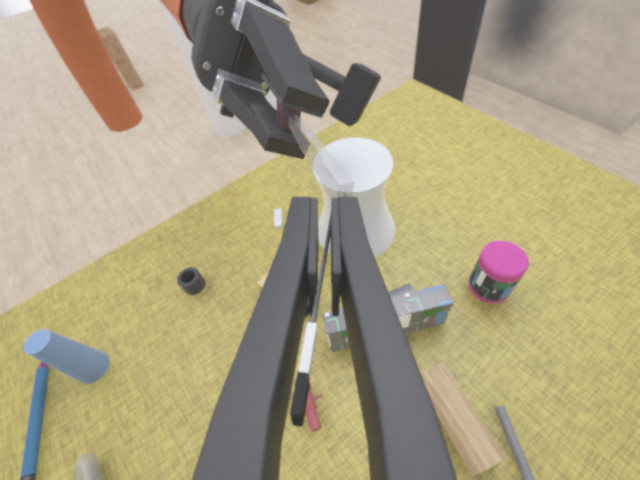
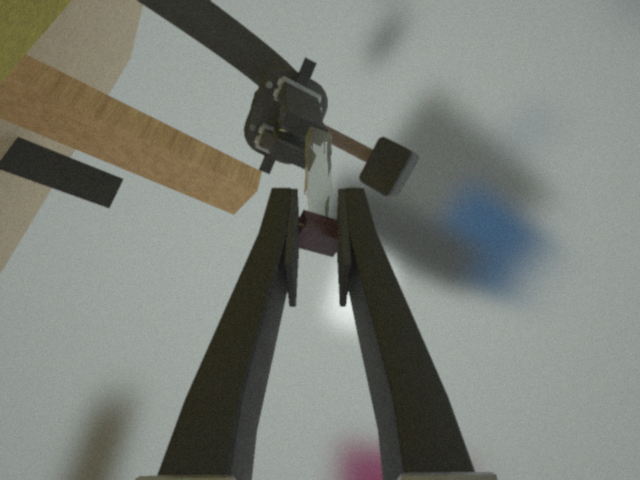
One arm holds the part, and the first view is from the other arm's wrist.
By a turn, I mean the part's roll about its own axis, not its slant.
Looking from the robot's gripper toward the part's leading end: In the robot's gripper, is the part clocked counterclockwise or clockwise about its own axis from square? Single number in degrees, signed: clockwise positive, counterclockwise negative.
+22
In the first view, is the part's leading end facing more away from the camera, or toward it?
toward
